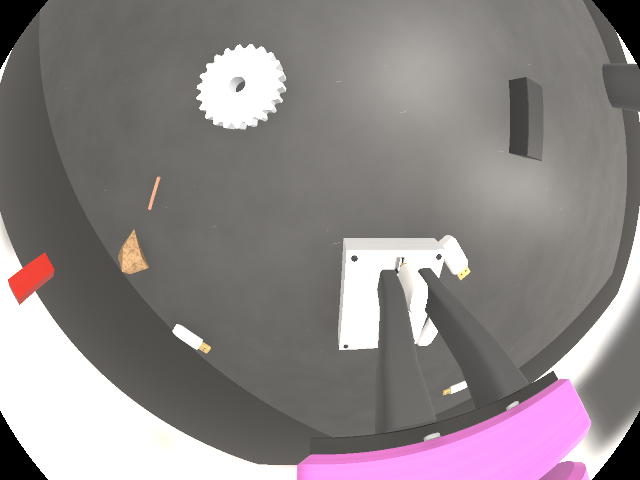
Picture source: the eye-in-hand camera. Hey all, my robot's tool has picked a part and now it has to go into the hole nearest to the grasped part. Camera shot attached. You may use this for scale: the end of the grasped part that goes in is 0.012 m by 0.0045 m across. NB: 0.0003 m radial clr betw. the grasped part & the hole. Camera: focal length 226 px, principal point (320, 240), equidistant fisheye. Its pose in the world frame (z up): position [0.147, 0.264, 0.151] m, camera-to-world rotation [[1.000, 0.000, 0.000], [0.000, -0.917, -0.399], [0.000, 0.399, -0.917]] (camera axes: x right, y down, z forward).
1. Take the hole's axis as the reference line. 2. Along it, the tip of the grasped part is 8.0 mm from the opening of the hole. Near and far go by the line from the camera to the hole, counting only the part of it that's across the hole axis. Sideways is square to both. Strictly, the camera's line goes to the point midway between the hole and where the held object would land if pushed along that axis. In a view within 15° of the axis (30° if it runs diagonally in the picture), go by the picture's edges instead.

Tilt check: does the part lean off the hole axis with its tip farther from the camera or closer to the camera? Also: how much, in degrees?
farther, 17°

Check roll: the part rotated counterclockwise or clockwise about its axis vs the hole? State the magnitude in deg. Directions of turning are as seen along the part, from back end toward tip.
0°

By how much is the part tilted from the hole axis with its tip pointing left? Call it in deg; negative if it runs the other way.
0

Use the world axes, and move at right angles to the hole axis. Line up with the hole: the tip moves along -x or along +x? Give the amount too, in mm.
+x, 0.1 mm

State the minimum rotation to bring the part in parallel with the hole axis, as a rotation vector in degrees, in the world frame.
[13, 10, 0]

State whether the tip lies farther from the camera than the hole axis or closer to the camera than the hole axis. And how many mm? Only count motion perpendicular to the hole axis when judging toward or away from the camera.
closer, 0.1 mm

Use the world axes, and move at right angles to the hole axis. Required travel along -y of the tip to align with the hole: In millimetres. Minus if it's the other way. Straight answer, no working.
0.1

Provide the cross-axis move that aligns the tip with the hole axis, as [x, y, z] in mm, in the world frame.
[0.1, -0.1, 0.0]
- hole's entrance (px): (399, 265)
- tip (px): (402, 271)
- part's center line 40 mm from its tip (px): (416, 295)
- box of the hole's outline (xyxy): [394, 257, 404, 273]
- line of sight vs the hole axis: 36°
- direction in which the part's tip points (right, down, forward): [0.18, -0.17, 0.97]
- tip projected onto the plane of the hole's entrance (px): (399, 265)
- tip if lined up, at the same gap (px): (402, 271)
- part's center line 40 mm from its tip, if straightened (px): (425, 310)
